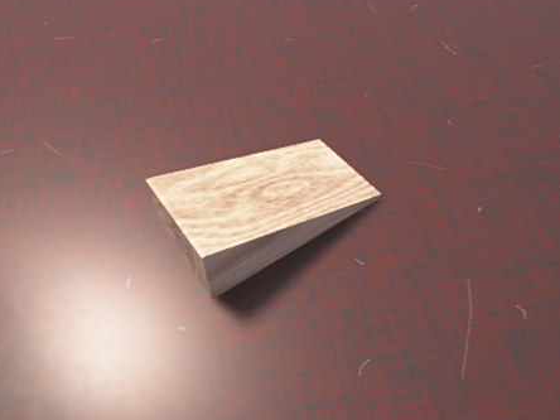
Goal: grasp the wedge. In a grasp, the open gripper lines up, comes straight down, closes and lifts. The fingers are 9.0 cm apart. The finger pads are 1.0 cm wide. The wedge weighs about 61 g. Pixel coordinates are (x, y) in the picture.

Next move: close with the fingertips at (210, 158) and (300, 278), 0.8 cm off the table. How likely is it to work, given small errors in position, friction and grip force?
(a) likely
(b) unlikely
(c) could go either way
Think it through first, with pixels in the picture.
Way in: clear.
The fingers overlap it by 1.7 cm from their tips.
Width at the pads: 5.2 cm
Once gripped, the pads press on it head-on.
Weight: about 61 g
Center of mass: (248, 209), 0.2 cm horizontally from the middle of where it's gripped
The pads can hold that.
Answer: a
